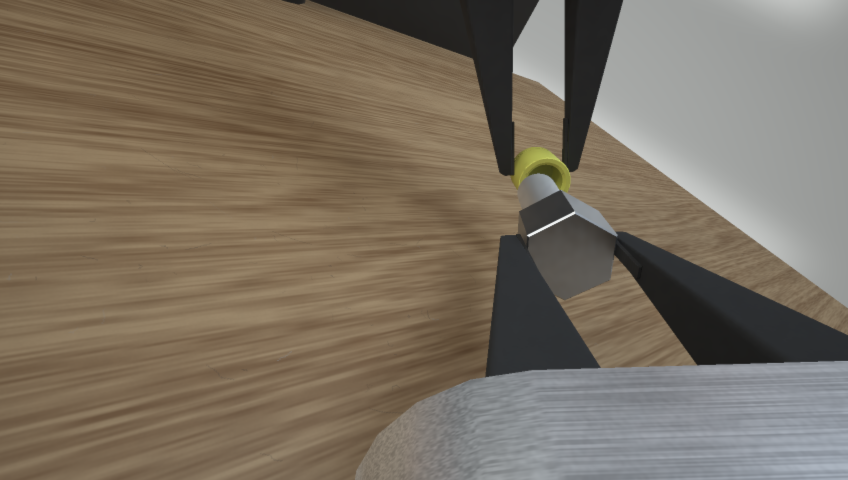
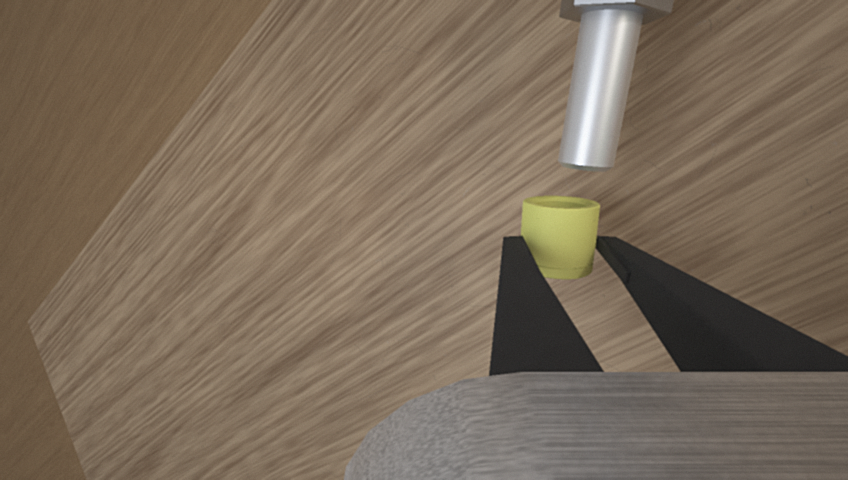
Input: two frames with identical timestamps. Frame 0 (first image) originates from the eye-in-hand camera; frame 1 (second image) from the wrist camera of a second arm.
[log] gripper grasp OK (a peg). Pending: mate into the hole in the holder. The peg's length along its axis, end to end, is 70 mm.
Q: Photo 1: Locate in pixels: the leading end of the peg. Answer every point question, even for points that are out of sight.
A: [536, 191]

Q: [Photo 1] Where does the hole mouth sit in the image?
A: [544, 183]

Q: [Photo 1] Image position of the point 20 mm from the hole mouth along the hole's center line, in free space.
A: [556, 196]

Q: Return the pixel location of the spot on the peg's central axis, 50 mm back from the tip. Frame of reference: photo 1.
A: [557, 234]

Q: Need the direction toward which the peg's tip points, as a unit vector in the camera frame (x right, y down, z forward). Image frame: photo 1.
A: [0.07, -0.42, 0.90]

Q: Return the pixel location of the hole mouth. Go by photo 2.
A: [560, 201]

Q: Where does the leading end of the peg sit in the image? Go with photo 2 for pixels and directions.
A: [584, 168]

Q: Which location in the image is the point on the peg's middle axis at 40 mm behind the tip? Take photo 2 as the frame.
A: [607, 40]

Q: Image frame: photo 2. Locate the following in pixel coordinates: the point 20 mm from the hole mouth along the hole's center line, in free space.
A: [566, 142]

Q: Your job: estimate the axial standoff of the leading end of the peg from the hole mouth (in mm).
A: 11 mm

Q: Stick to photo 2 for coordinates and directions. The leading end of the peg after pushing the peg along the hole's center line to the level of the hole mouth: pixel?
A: [580, 201]

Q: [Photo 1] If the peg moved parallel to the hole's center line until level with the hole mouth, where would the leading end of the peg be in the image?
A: [530, 183]

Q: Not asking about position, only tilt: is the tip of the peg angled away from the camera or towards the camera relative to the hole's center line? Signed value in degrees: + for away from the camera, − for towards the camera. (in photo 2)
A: -1

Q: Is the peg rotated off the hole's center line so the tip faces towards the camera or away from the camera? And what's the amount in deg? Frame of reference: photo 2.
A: Towards, 1°

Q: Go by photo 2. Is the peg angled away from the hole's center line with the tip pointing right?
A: No
